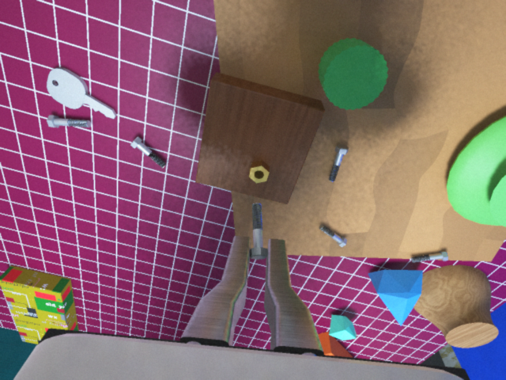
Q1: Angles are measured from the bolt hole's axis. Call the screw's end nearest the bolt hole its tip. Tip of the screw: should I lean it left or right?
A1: Right.

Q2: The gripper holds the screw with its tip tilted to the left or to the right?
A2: The tip is tilted to the left.

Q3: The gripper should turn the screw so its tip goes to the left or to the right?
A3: So the tip goes to the right.

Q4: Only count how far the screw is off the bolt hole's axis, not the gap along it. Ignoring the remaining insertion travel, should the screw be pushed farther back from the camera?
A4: Yes.

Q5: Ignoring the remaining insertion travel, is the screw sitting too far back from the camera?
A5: No.

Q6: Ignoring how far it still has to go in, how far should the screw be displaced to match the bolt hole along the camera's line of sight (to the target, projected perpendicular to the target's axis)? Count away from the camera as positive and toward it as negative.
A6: +7.6 mm

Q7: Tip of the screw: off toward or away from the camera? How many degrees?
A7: Toward, 28°

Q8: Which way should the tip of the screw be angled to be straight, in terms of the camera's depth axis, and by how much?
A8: Away from the camera, 28°
